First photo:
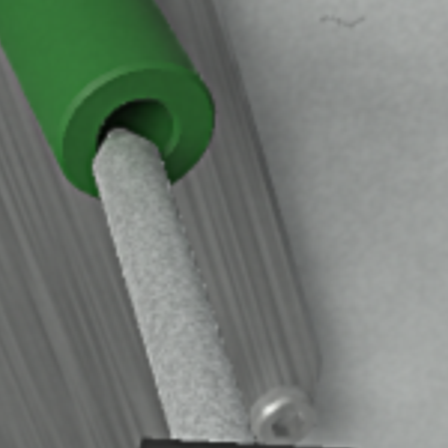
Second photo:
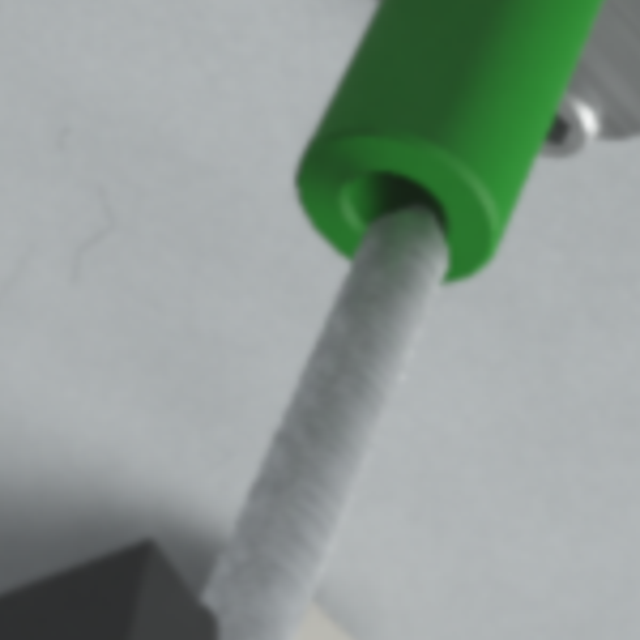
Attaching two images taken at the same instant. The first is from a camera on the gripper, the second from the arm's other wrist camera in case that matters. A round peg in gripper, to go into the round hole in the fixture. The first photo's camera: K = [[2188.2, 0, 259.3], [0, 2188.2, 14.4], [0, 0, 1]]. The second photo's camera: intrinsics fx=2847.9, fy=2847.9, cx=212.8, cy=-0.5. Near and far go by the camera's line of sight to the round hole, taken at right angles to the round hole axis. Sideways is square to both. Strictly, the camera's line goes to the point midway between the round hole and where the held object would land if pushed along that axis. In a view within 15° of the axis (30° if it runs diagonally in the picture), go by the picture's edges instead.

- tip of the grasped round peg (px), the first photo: (118, 137)
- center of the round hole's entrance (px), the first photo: (138, 135)
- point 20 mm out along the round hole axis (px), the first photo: (233, 310)
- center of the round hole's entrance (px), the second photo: (394, 212)
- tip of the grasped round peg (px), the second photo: (419, 217)
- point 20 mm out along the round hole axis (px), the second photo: (266, 487)
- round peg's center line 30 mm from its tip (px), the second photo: (249, 615)
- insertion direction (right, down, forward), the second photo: [0.36, -0.64, 0.68]
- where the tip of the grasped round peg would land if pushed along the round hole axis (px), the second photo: (421, 214)
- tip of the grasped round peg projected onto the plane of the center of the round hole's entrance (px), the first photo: (117, 135)
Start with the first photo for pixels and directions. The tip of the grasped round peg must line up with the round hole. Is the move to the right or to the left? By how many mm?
right, 1.3 mm
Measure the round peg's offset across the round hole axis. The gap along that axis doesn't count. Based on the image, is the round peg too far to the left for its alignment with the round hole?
Yes
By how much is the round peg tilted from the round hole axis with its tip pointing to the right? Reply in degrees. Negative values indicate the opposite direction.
7
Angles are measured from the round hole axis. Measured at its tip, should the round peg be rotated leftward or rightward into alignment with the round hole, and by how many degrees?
Leftward, 7°
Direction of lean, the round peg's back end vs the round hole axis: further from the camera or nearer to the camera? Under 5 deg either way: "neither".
neither
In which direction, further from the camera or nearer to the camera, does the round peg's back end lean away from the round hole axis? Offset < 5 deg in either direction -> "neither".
neither
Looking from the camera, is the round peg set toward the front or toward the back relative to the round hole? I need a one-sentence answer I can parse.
It is set toward the front.
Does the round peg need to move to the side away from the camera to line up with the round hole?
Yes
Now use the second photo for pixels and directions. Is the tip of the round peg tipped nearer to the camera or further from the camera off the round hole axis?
further
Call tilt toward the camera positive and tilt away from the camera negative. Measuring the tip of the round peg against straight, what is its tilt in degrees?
-7°
